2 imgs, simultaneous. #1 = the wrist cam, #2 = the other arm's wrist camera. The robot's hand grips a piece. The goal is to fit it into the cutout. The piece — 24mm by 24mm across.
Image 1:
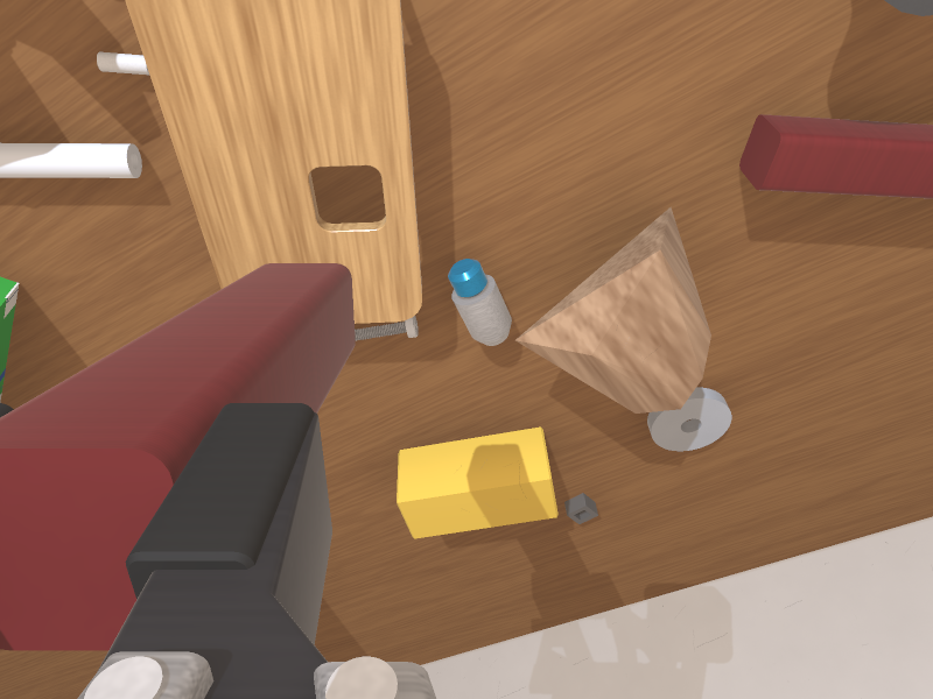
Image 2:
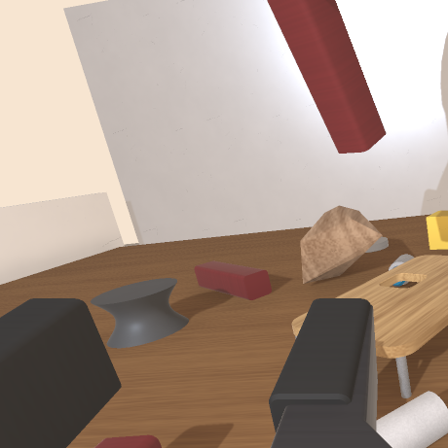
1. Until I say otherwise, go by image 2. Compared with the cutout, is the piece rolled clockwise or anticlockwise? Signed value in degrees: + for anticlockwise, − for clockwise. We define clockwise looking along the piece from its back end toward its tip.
-1.4
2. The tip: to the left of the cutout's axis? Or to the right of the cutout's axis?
Left
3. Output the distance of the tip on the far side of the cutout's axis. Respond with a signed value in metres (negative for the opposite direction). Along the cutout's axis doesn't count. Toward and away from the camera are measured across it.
-0.0150
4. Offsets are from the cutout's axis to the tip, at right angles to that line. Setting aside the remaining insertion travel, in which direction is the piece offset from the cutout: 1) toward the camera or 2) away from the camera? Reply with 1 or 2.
1
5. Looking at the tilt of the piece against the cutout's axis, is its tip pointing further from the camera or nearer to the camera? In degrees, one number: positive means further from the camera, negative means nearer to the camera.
20.4
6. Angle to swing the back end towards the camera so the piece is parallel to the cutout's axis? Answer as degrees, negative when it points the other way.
-20.4
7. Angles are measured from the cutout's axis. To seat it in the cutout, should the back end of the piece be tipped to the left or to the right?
right
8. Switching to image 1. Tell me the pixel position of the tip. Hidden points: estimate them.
(306, 310)
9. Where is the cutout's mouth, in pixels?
(348, 199)
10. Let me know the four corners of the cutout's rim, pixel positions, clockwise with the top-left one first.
(306, 168), (380, 165), (387, 229), (318, 231)
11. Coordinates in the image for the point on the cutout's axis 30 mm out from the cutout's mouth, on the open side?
(340, 241)
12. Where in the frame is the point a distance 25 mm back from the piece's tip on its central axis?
(279, 337)
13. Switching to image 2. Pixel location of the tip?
(362, 142)
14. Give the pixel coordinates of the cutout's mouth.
(403, 280)
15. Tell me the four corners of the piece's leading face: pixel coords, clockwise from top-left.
(336, 153), (358, 134), (388, 132), (366, 152)
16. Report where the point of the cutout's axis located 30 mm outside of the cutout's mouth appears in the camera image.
(397, 238)
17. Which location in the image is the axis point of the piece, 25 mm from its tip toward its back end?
(345, 102)
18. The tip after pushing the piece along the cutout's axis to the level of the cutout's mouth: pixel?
(384, 290)
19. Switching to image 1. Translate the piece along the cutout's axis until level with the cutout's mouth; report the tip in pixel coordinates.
(342, 150)
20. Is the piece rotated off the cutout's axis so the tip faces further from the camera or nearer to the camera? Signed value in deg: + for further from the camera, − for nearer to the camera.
22.6
